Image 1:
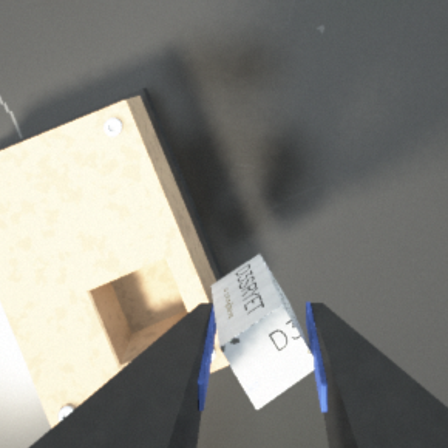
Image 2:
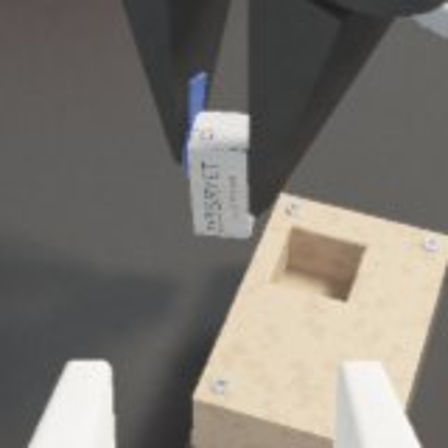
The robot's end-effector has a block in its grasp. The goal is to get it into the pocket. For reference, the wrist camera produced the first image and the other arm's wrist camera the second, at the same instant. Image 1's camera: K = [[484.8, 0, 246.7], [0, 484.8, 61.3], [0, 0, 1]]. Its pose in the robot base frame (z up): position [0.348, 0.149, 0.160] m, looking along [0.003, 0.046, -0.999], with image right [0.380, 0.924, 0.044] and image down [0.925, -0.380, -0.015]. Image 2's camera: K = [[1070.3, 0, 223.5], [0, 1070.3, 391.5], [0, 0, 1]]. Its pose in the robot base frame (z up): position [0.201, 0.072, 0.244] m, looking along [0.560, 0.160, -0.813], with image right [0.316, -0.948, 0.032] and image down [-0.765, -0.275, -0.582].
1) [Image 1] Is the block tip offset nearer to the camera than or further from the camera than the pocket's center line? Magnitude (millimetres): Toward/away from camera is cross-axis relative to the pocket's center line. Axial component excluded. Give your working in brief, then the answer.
Image 1: tip at [250, 293], pocket at [142, 312]
Image 2: tip at [226, 217], pocket at [318, 262]
Let g be the gap along the axis, d the offset away from image 1's camera, and s the offset to the right in image 1
s ≈ 27.6 mm
In image 1 it looks -11.8 mm out along the axis: 0.46 g + 0.87 d - 0.18 s = -11.8
In image 2 it looks 8.7 mm out along the axis: 0.68 g + 0.57 d + 0.46 s = 8.7
Solving: g = 1.3 mm, d = -8.5 mm
=> 8.5 mm nearer
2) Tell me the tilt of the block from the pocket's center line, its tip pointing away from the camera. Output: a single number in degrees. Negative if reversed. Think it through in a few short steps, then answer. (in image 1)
Tip at [250, 293]
20 mm back along its center line: [262, 332]
If it were straight, that would be at [254, 334]
The difference has a component of 2.8 px nearer to the camera
At about 4.5 px/mm, that's 2.8 / 4.5 = 0.6 mm
Its back end leans asin(0.6 / 20) = 2° that way, so its tip points further from the camera
=> 2
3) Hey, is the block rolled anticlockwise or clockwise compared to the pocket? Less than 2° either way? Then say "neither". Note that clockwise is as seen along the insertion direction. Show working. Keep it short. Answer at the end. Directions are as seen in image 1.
Across its tip, its midline runs from [225, 309] to [274, 277]
Matched to the pocket, that would run from [223, 306] to [275, 281]
So it's rolled about 8° anticlockwise
=> Anticlockwise
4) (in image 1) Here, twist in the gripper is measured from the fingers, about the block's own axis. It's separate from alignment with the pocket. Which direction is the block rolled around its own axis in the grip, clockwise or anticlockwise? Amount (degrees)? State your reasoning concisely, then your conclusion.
Across its tip, its midline runs from [225, 309] to [274, 277]
Square in the fingers, that would run from [221, 295] to [278, 291]
So it's rolled about 30° anticlockwise
=> 30° anticlockwise
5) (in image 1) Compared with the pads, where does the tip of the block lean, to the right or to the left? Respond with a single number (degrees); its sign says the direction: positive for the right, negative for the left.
-9
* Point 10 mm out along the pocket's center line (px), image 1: [135, 333]
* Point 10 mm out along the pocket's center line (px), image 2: [322, 236]
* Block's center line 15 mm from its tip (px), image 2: [224, 175]
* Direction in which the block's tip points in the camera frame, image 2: [0.05, 0.61, 0.79]
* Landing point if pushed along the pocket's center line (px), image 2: [226, 221]
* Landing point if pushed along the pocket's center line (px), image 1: [249, 290]
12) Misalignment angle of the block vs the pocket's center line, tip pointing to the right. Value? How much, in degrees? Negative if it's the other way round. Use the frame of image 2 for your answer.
5
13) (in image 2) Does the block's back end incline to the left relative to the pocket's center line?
Yes
